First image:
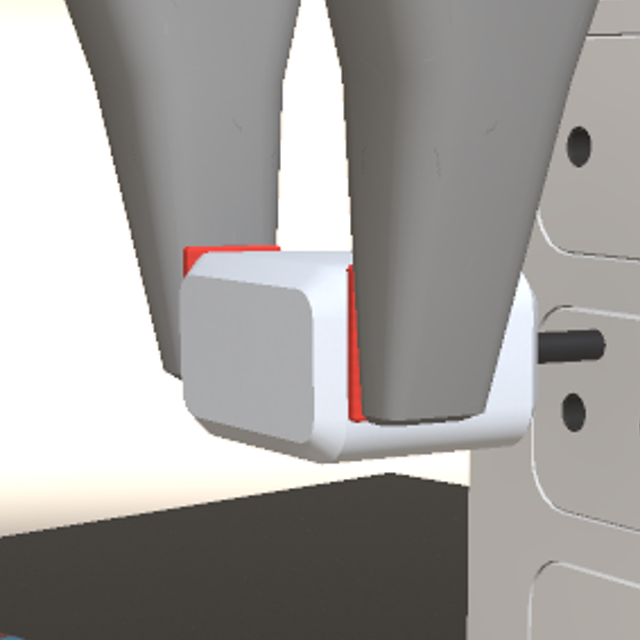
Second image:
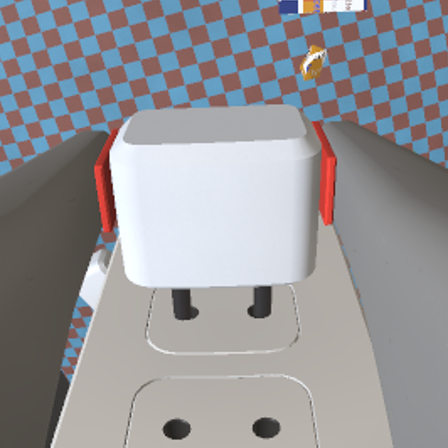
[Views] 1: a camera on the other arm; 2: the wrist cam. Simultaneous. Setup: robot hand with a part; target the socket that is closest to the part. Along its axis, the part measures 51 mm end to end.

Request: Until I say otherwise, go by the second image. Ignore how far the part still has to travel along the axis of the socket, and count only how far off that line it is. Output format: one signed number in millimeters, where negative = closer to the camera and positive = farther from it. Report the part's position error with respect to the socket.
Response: -12.7
